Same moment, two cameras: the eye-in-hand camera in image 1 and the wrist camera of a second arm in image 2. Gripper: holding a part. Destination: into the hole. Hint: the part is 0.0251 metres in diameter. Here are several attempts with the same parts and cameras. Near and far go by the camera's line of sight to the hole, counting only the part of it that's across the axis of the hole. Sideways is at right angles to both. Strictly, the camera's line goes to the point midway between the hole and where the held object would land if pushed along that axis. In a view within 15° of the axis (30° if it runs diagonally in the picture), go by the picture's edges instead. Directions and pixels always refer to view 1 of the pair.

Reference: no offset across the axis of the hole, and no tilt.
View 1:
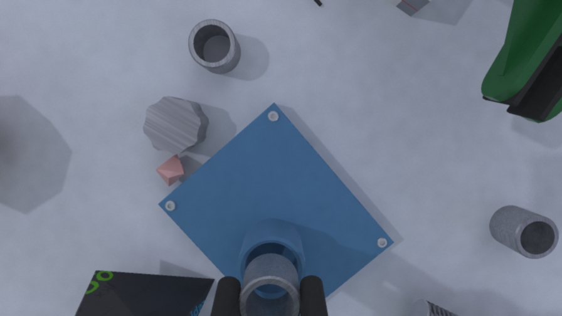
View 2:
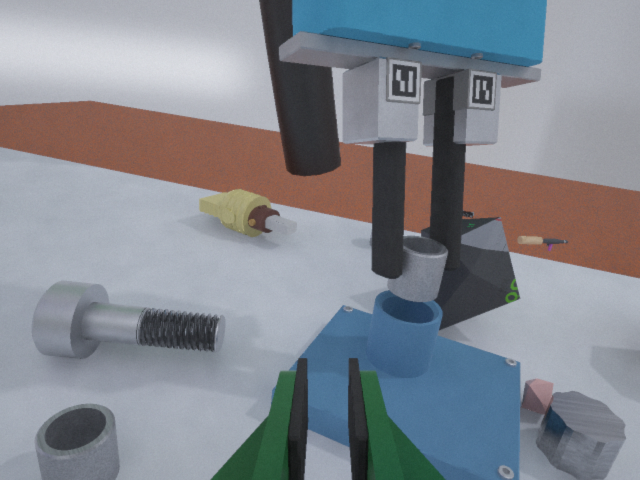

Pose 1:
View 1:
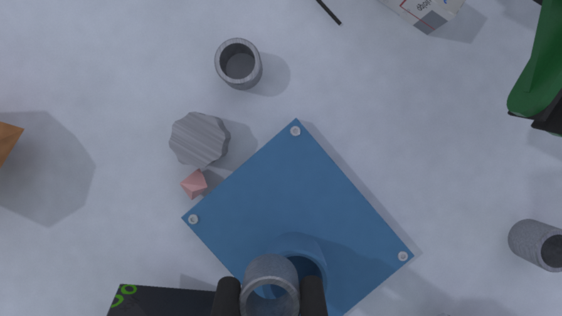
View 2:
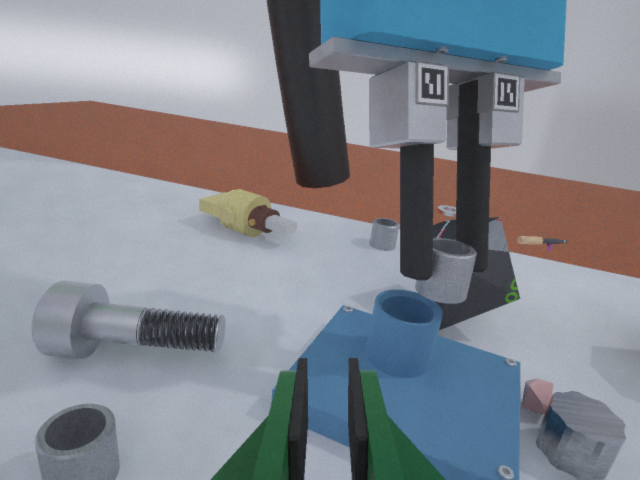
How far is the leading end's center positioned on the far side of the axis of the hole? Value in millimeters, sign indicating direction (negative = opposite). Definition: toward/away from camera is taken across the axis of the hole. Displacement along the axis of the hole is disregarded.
-7.1
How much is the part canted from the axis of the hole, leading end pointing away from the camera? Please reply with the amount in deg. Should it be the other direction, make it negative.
-2

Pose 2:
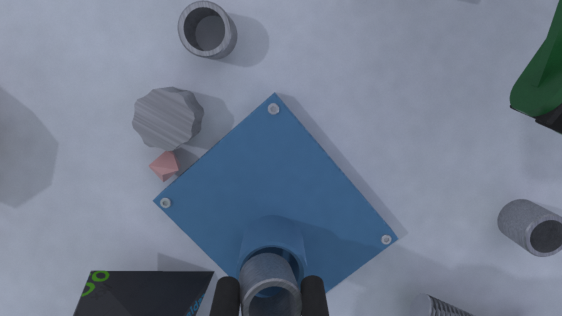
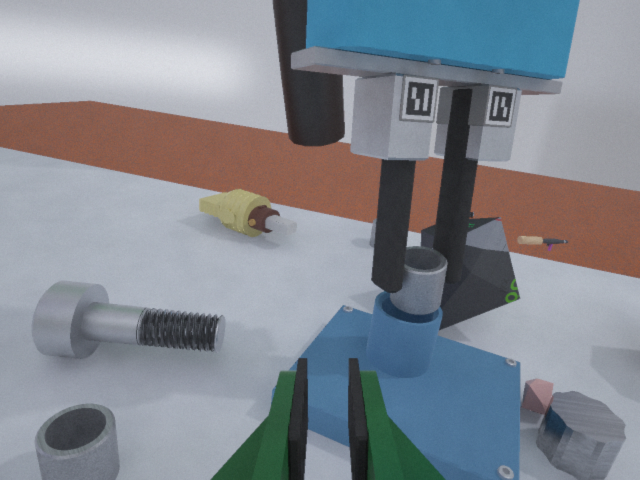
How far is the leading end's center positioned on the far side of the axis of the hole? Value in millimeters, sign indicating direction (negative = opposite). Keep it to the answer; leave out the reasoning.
-0.5
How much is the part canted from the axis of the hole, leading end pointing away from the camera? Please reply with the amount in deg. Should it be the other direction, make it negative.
4

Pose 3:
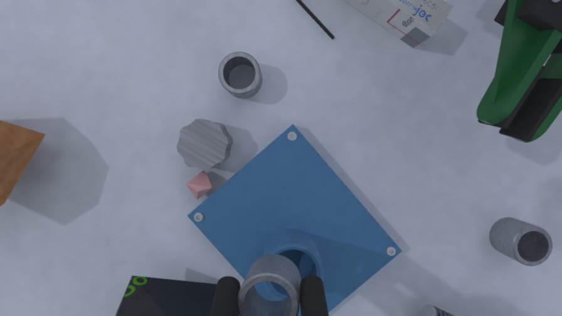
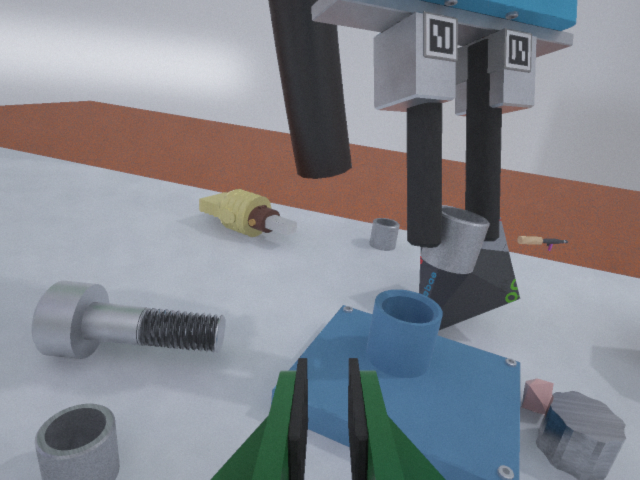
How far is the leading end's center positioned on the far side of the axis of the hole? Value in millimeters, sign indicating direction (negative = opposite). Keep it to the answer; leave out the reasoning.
-8.7
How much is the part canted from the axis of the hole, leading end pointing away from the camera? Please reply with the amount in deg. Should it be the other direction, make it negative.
1

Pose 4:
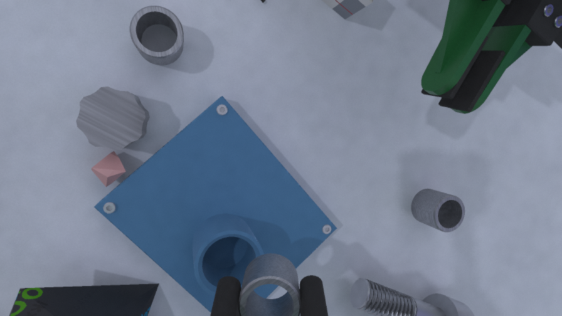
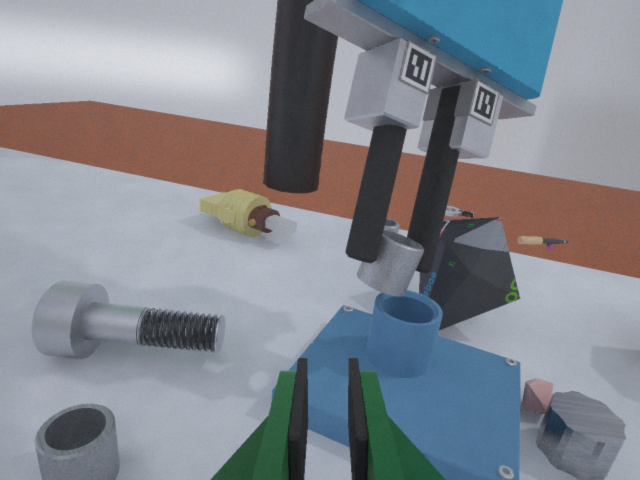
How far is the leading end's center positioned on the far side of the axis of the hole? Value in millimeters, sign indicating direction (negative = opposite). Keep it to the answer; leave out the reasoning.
9.6

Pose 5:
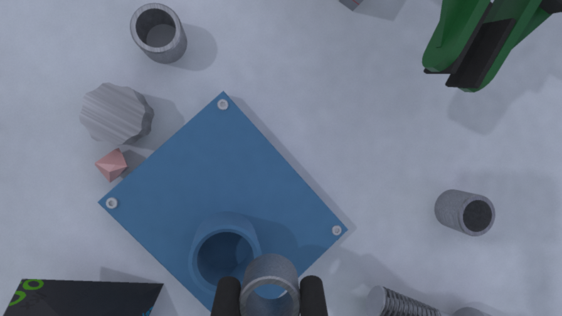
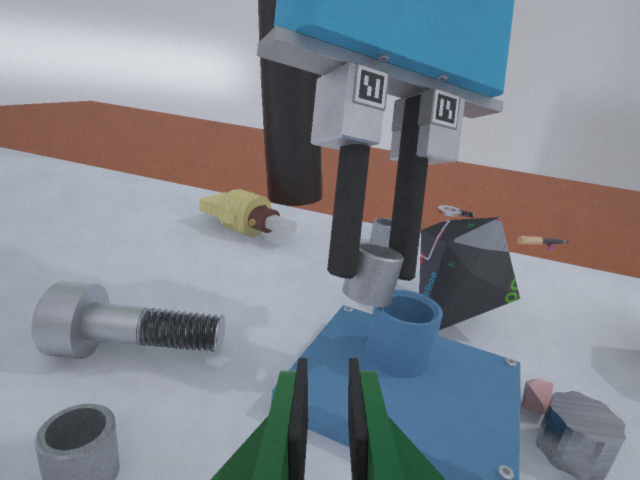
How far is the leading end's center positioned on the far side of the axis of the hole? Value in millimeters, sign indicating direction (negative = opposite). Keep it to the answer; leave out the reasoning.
11.4
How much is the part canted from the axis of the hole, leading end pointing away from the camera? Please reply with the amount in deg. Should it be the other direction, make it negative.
-2
